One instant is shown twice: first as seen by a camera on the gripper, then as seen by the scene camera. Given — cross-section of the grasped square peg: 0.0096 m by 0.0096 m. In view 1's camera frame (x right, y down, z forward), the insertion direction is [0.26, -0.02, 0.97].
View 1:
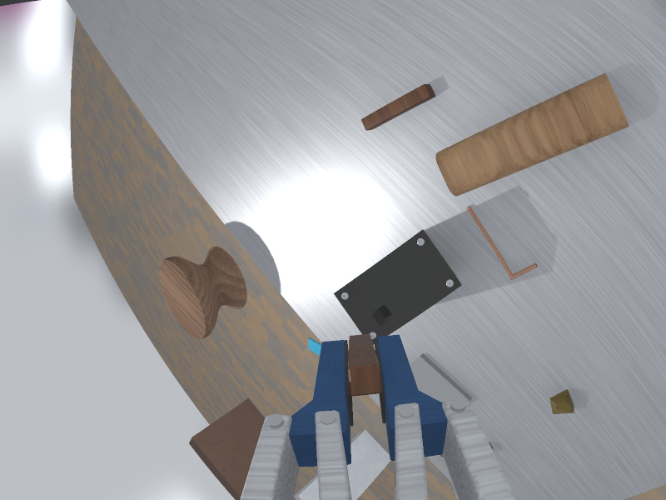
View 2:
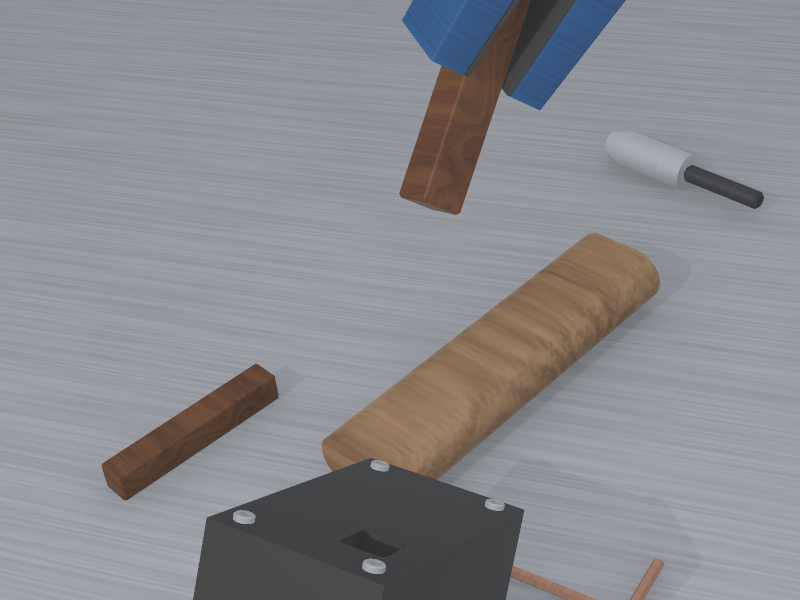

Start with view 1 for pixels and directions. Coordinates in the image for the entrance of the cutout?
[382, 316]
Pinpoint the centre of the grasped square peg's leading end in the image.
[360, 344]
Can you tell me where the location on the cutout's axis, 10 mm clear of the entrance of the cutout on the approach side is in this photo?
[380, 319]
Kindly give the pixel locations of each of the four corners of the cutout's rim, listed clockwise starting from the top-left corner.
[370, 313], [384, 304], [394, 318], [380, 327]
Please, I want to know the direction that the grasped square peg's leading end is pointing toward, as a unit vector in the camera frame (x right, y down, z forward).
[0.05, 0.08, 1.00]
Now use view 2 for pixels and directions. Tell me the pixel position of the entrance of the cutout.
[373, 543]
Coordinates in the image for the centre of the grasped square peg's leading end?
[428, 206]
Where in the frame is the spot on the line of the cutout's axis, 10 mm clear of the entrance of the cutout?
[382, 497]
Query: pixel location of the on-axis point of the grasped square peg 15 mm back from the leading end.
[452, 134]
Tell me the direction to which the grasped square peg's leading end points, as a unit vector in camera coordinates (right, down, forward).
[-0.31, 0.95, -0.01]
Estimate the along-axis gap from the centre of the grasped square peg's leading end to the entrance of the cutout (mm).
70.8
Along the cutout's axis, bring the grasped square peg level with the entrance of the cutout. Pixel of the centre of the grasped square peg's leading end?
[365, 540]
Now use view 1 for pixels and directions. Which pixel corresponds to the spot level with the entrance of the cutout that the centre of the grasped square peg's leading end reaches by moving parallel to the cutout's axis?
[380, 313]
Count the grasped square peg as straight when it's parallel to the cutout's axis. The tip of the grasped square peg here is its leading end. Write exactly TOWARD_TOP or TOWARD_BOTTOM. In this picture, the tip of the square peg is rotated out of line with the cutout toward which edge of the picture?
TOWARD_BOTTOM
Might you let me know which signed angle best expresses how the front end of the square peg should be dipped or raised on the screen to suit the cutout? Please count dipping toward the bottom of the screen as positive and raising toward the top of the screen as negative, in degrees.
-6°
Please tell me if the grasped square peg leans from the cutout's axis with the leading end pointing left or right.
left
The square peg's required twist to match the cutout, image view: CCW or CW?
CCW
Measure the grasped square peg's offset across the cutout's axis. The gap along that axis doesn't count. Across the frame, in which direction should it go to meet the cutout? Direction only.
right
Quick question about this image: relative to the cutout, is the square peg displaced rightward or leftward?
It's displaced leftward.
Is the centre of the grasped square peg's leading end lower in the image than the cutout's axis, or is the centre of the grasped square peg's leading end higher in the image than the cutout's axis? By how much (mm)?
1.6 mm higher
